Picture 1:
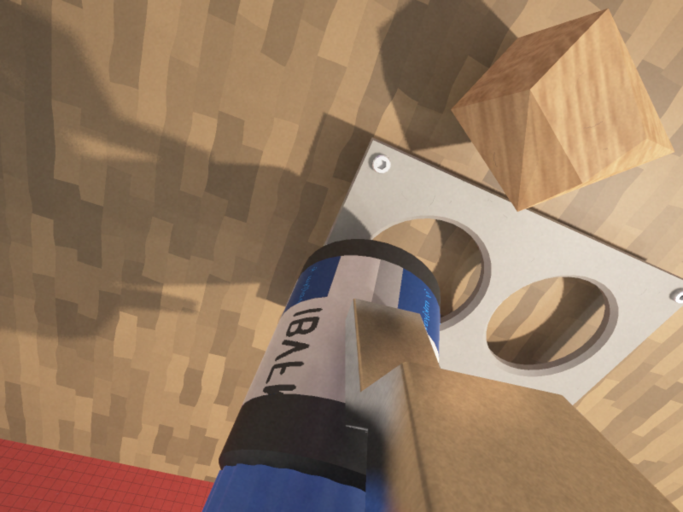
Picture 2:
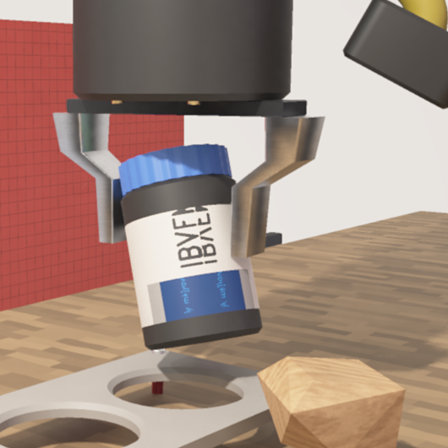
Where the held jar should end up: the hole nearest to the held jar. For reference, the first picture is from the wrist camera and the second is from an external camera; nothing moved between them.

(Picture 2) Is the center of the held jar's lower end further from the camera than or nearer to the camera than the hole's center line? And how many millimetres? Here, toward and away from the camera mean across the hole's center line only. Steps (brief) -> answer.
Picture 2: leading end at (204, 341), hole at (177, 386)
Picture 1: leading end at (369, 288), hole at (419, 281)
Let g be the gap along the axis, d the offset away from picture 2's camera, and s the offset to the right in picture 2
s ≈ 10.1 mm
In picture 2 it looks 18.0 mm out along the axis: 0.96 g + 0.3 d = 18.0
In picture 1 it looks -16.8 mm across the axis (right is positive): -0.99 d + 0.14 s = -16.8
Solving: g = 13.0 mm, d = 18.4 mm
=> further, 18.4 mm
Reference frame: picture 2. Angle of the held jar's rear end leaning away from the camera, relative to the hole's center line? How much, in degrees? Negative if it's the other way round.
16
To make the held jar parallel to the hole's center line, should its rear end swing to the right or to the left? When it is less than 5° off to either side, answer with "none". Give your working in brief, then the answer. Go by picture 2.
Leading end at (204, 341)
50 mm back along its center line: (183, 219)
If it were straight, that would be at (206, 217)
The difference has a component of 23.4 px to the left
At about 2.53 px/mm, that's 23.4 / 2.53 = 9.2 mm
Its rear end leans asin(9.2 / 50) = 11° that way, so its leading end points to the right
=> right
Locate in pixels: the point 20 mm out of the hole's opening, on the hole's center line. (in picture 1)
(430, 313)
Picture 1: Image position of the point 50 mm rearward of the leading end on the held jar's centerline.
(334, 441)
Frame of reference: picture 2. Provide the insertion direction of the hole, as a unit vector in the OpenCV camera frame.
[0.00, 0.99, 0.17]
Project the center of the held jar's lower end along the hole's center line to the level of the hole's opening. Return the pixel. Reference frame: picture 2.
(203, 373)
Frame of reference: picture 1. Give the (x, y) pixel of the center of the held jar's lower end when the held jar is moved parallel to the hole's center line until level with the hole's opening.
(367, 269)
